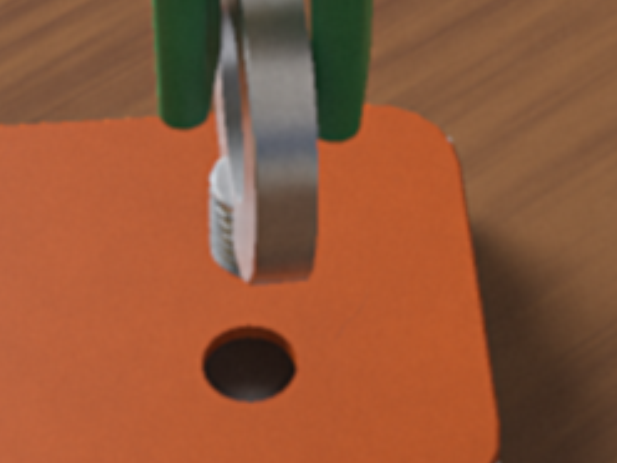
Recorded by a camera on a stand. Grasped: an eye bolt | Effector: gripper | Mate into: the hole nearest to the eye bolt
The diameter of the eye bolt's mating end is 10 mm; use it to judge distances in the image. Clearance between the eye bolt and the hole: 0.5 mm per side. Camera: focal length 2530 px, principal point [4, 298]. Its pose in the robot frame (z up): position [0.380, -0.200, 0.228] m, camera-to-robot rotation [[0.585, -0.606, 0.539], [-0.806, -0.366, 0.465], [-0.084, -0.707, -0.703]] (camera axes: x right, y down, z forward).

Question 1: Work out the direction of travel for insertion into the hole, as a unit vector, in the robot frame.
[0.10, 0.07, -0.99]
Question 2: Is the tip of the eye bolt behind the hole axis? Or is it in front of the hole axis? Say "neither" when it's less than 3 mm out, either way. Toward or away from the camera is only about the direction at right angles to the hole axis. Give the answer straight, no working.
neither
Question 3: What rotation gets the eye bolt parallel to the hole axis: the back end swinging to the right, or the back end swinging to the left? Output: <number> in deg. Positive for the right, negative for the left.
-2
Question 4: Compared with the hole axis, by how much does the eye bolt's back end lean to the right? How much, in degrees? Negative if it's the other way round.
2
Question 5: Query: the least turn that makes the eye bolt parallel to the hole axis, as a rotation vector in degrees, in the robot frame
[-2, -1, 0]
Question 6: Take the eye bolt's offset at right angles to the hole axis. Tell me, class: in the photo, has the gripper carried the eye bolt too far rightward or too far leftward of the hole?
It has carried it too far rightward.
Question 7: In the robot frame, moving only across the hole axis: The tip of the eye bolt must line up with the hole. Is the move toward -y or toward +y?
+y
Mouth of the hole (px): [249, 363]
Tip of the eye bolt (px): [255, 247]
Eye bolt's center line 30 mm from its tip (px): [263, 53]
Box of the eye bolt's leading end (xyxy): [210, 212, 301, 282]
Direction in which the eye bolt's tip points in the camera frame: [0.05, 0.61, 0.79]
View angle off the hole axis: 36 degrees
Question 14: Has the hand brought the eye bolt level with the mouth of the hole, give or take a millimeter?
No
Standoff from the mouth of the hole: 22.5 mm
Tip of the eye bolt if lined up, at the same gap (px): [247, 238]
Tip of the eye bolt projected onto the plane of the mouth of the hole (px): [257, 372]
